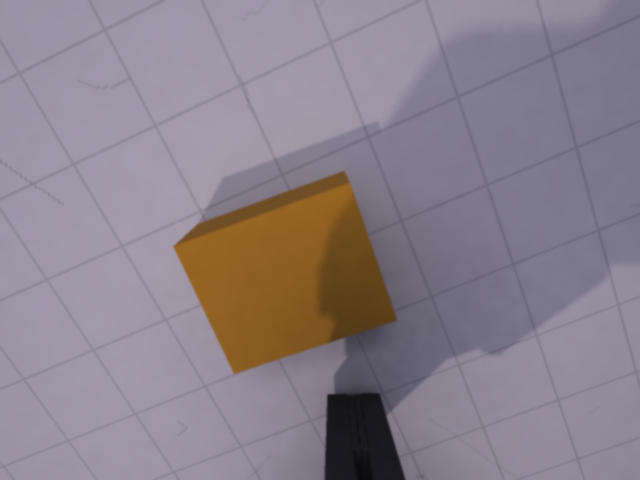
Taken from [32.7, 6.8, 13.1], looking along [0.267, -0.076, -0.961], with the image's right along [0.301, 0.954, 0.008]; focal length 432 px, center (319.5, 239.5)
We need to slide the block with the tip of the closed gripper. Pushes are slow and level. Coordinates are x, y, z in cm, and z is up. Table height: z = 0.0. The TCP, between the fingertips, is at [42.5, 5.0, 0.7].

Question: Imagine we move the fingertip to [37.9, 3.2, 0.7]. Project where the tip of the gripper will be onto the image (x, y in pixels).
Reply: [257, 315]

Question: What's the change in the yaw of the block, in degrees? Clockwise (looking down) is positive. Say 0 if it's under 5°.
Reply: 27
